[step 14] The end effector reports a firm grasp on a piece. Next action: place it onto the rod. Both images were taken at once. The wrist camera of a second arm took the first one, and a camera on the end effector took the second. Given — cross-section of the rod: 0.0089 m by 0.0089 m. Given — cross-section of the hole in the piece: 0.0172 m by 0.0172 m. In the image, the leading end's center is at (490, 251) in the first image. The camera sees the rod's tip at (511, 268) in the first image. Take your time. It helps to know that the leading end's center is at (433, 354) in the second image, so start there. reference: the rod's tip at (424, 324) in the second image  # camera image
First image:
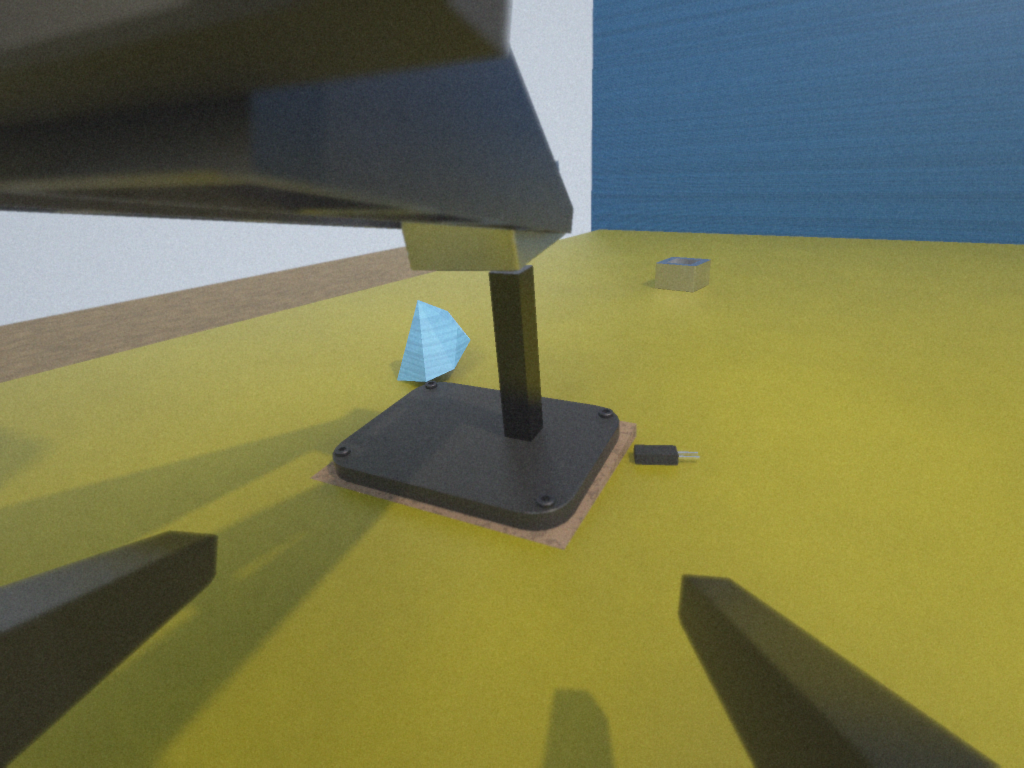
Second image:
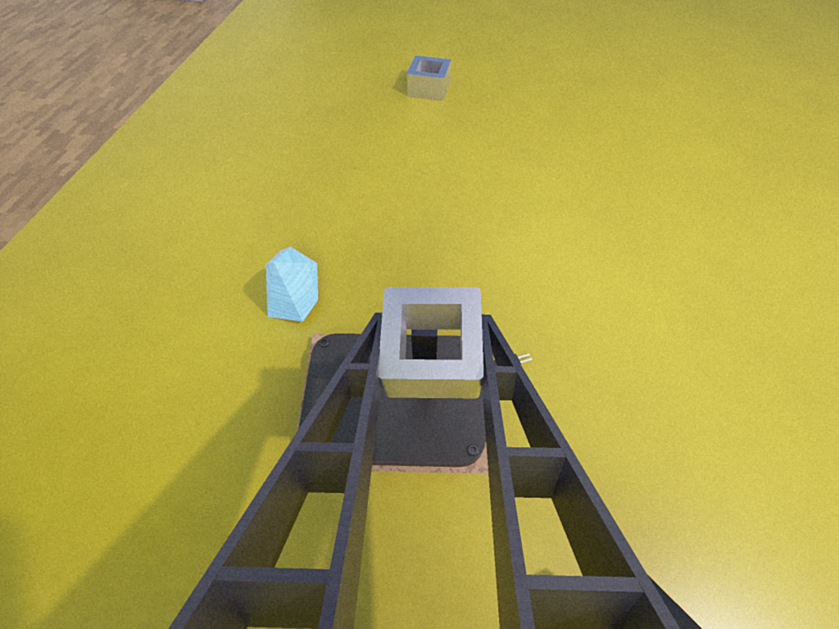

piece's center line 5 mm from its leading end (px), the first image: (487, 230)
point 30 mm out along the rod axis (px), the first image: (501, 147)
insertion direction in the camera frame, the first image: [0.08, 0.90, 0.43]
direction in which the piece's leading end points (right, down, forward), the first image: [0.14, 0.87, 0.47]
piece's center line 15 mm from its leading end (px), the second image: (431, 334)
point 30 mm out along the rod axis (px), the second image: (424, 273)
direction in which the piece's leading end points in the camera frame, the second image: [0.04, 0.45, 0.89]
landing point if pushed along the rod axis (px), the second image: (432, 365)
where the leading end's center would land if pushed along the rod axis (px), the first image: (493, 285)

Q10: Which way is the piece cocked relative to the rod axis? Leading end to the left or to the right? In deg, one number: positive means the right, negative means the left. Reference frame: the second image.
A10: 2

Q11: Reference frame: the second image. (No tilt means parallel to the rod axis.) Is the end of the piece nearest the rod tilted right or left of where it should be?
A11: right

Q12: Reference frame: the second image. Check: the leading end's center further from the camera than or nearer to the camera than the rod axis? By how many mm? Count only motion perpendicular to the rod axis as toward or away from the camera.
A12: nearer, 15.4 mm

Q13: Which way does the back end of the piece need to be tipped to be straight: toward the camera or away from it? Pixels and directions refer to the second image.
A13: The back end needs to be tipped away from the camera.

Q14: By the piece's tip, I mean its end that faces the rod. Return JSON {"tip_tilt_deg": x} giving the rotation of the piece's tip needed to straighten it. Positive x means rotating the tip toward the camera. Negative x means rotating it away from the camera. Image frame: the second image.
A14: {"tip_tilt_deg": 4}

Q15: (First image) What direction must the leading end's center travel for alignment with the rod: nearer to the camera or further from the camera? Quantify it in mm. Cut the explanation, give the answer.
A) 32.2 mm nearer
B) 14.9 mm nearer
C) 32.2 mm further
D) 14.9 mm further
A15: D

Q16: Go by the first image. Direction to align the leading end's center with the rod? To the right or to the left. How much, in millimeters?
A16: right, 4.7 mm

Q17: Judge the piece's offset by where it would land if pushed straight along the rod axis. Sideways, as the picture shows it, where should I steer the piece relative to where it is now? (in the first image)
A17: Further right
